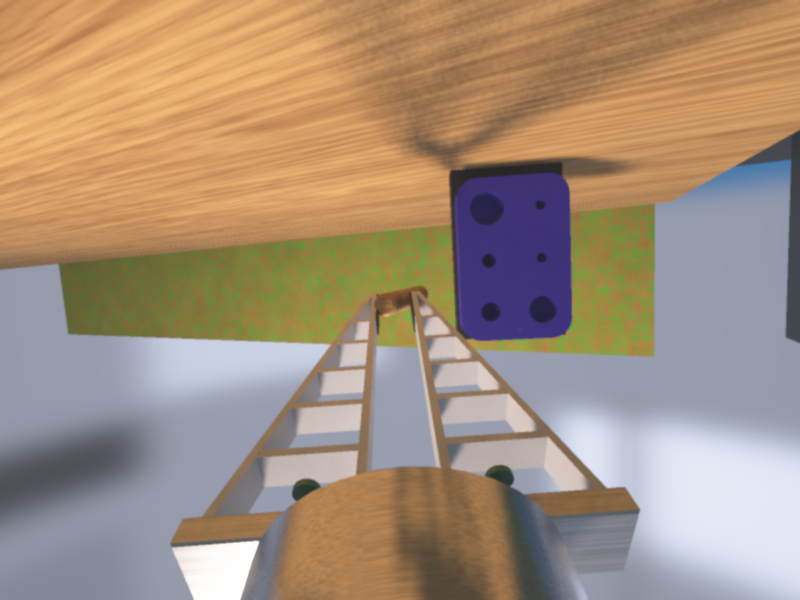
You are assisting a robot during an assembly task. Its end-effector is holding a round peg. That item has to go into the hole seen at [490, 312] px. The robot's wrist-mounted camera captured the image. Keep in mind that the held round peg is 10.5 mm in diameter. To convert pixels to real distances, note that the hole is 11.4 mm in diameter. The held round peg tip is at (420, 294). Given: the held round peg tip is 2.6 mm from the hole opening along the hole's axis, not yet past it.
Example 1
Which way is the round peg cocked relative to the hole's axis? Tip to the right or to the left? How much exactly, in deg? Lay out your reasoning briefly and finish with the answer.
Tip at (420, 294)
50 mm back along its center line: (390, 303)
If it were straight, that would be at (420, 302)
The difference has a component of 29.6 px to the left
At about 2.17 px/mm, that's 29.6 / 2.17 = 13.6 mm
Its tail end leans asin(13.6 / 50) = 16° that way, so its tip points to the right
So: 16° right
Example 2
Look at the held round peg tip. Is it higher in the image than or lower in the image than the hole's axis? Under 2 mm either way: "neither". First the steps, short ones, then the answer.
Tip at (420, 294), hole at (490, 312)
Gap along the axis ≈ 2.6 mm
Pushed straight in, it lands at (420, 294)
Its miss has a component of 17.8 px toward the top of the picture
Scale that way ≈ 1.68 px/mm
Offset = 17.8 / 1.68 = 10.6 mm
So: Higher
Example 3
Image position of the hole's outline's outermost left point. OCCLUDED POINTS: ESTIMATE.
(481, 312)
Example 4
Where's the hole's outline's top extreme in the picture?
(491, 302)
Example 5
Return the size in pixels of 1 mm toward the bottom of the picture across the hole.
1.7
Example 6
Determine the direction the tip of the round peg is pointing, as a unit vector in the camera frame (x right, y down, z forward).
[0.32, -0.10, 0.94]
